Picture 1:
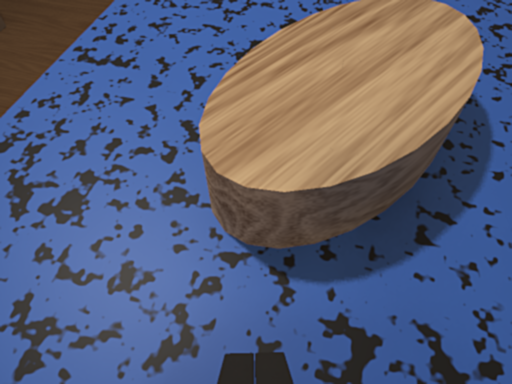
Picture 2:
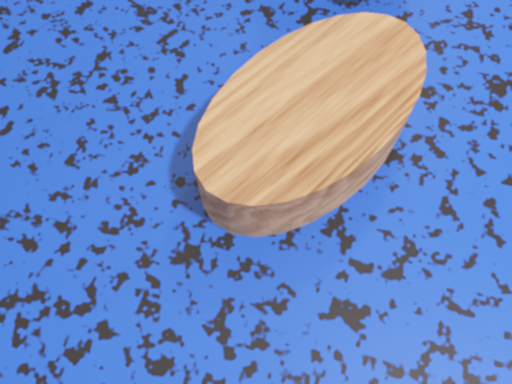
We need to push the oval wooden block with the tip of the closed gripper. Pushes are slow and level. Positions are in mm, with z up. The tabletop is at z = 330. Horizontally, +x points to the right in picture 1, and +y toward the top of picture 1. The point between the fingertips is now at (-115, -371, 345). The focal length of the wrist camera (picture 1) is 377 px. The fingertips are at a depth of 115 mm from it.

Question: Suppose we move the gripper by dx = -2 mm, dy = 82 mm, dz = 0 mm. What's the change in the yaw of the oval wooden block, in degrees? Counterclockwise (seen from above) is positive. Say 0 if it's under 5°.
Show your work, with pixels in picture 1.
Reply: The push goes from (254, 377) to (251, 167).
In picture 1, it goes mostly up.
The center of mass is at (345, 107). Projected to the push's height, it's at (343, 115).
The push's line passes left of the center of mass.
Pushing up, left of the center of mass, turns it clockwise.
Answer: -13
